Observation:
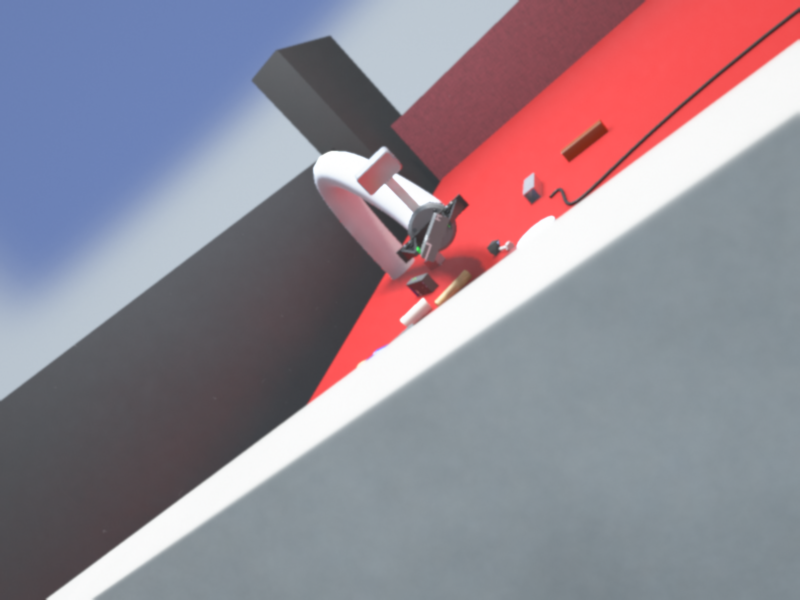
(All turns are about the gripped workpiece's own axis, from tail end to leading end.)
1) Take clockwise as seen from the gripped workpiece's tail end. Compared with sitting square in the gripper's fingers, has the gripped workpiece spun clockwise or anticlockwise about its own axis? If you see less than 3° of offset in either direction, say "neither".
clockwise
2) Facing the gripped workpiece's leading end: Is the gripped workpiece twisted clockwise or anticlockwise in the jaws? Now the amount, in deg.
anticlockwise, 27°
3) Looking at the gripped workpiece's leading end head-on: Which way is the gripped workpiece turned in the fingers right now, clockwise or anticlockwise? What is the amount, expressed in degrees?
anticlockwise, 27°
